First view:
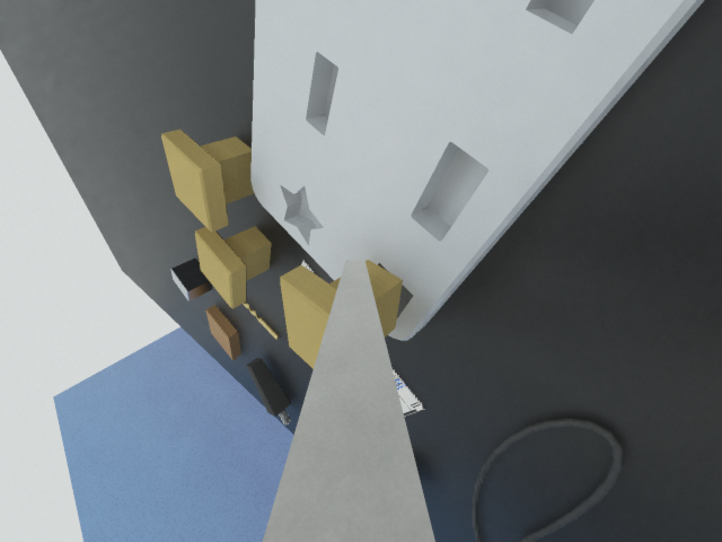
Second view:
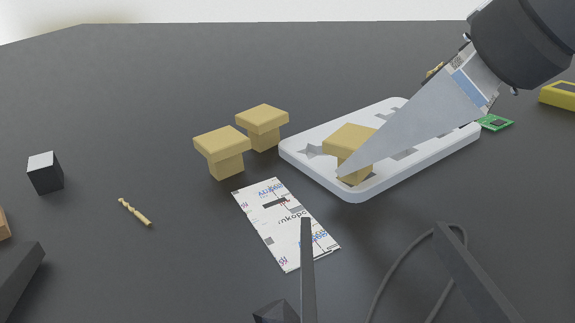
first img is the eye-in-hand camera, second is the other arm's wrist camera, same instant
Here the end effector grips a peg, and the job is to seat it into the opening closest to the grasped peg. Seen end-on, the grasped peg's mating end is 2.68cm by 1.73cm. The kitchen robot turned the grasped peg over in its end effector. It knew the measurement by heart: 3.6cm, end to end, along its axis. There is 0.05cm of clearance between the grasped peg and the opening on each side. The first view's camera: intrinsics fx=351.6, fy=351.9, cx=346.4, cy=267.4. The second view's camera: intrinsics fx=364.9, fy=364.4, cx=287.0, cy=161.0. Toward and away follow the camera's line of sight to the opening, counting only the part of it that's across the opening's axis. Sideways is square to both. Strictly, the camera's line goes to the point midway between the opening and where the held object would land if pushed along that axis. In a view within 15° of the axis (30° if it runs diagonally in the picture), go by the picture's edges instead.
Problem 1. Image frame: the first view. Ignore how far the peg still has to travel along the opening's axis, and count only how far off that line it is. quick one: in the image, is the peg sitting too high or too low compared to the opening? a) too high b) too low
a
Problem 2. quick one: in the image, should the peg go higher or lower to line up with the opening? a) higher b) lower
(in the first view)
b
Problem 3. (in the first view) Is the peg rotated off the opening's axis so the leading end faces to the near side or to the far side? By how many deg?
0.0°
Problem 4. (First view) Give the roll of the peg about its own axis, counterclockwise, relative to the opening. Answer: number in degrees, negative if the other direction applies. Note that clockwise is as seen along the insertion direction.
18.0
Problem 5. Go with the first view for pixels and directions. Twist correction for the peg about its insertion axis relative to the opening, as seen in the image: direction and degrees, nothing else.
clockwise 18.0°
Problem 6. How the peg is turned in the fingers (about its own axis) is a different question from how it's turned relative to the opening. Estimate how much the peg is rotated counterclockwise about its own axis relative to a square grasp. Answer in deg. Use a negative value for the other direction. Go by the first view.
-0.9
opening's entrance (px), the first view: [384, 298]
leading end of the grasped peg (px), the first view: [382, 294]
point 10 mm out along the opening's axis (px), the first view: [367, 310]
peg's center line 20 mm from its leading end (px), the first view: [347, 320]
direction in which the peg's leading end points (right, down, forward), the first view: [0.71, -0.44, 0.55]
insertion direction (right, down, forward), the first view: [0.71, -0.44, 0.55]
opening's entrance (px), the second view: [356, 176]
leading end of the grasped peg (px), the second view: [355, 174]
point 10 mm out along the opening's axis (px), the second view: [356, 165]
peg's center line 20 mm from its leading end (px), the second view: [355, 153]
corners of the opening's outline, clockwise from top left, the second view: [335, 177], [360, 165], [376, 174], [351, 187]
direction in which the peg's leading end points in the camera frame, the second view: [0.08, 0.85, 0.52]
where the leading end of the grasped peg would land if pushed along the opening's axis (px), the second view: [355, 174]
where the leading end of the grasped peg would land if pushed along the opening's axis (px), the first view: [382, 294]
